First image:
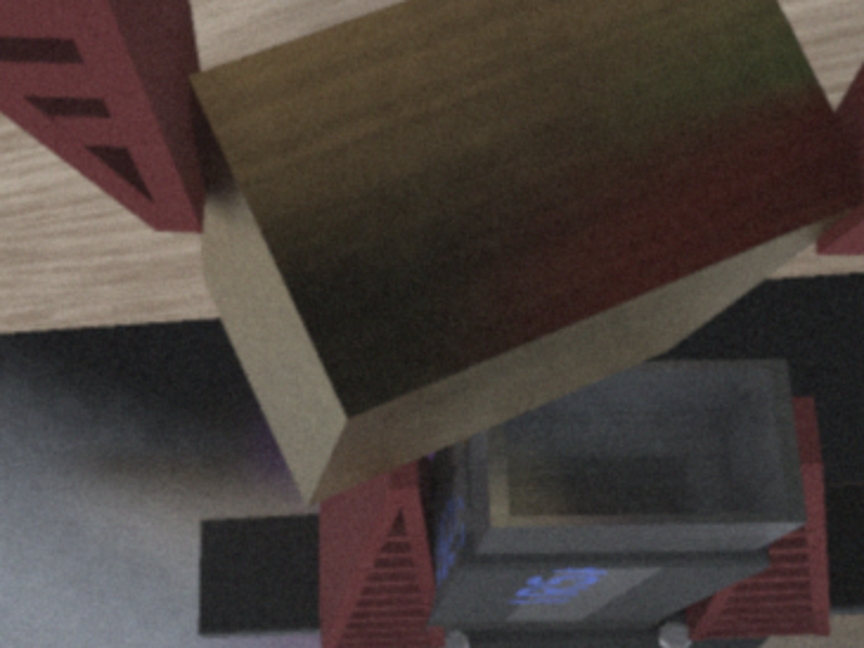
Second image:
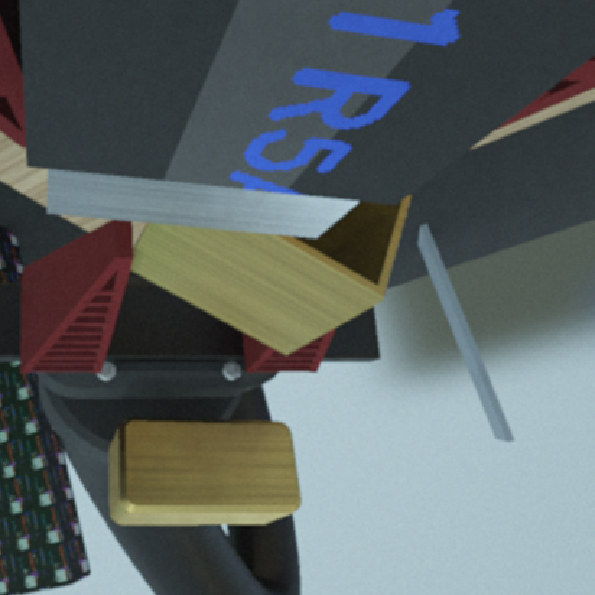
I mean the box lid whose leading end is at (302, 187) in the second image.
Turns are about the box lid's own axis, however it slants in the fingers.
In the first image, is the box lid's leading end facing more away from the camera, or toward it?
Away
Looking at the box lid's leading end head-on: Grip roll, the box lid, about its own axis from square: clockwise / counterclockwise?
Clockwise
